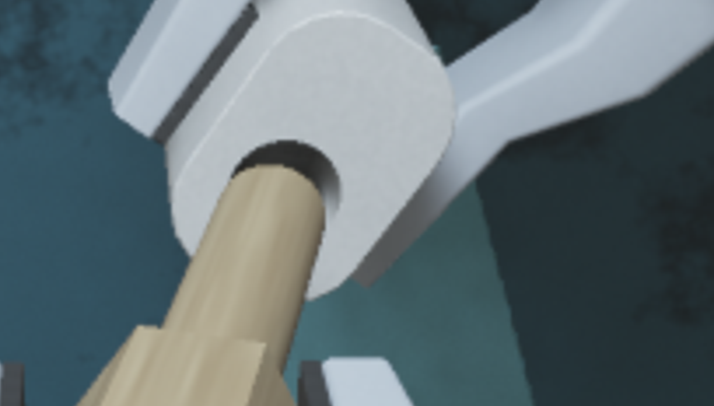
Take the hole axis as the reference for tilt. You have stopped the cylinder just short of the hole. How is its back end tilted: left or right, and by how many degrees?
Left, 11°
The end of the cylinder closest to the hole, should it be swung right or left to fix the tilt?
It should be swung left.
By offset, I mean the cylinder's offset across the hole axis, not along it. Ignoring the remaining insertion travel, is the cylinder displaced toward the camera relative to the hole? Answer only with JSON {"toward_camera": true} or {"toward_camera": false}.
{"toward_camera": true}
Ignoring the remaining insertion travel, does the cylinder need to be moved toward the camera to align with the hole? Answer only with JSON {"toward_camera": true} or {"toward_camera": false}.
{"toward_camera": false}
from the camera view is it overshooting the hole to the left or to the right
to the left
